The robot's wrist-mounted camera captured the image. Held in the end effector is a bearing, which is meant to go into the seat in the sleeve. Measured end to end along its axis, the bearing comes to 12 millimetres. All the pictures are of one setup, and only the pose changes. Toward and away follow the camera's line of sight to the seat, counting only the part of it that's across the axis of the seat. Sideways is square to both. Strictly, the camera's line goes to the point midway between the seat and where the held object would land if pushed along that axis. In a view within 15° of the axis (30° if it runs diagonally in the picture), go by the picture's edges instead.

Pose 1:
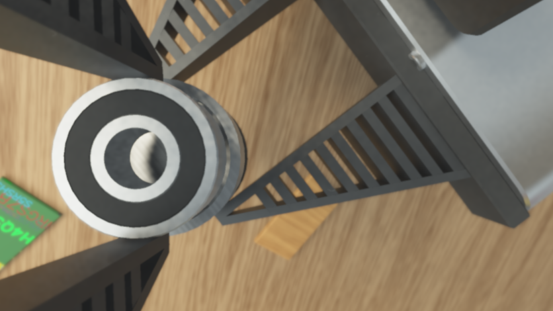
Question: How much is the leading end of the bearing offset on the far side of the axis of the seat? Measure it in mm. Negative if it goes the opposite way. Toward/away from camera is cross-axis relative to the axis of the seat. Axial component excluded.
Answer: 0.0
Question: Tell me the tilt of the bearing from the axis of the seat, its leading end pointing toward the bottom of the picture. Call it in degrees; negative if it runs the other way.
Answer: 0
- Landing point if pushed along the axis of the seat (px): (160, 157)

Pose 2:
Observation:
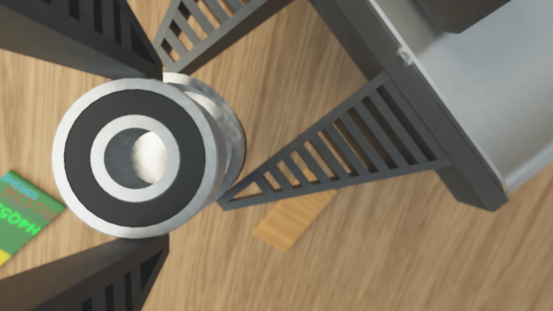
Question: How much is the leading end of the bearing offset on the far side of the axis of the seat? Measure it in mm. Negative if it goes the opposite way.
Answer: -0.4
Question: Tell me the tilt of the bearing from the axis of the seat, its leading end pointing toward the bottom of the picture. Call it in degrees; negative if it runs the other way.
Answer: 0
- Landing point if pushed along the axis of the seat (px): (169, 157)

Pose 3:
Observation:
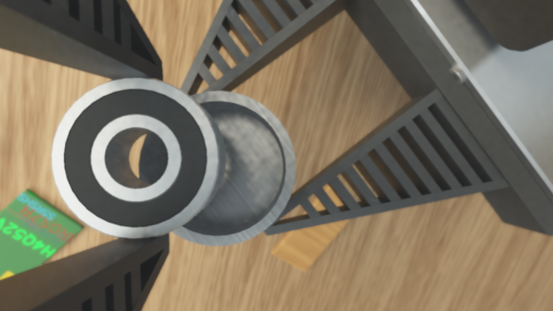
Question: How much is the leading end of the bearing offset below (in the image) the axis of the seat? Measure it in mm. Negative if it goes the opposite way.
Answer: -2.0
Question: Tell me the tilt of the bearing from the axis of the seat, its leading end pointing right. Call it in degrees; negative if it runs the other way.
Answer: 0
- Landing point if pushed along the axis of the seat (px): (160, 158)

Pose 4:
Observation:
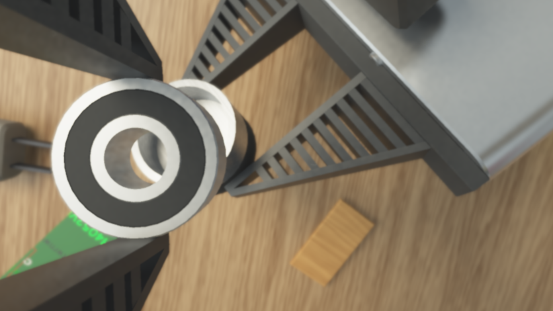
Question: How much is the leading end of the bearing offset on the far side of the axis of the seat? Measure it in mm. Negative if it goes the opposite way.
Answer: -16.5
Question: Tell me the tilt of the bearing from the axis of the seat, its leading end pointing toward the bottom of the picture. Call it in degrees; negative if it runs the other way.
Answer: -6
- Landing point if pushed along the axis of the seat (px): (213, 180)

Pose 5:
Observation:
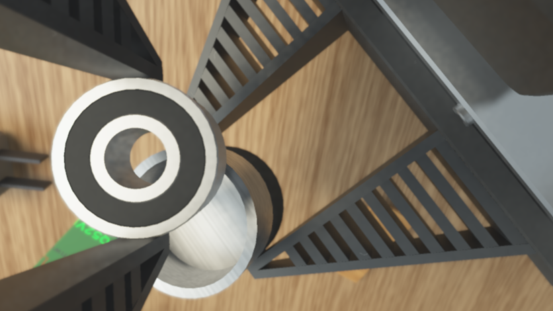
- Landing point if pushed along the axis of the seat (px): (171, 156)
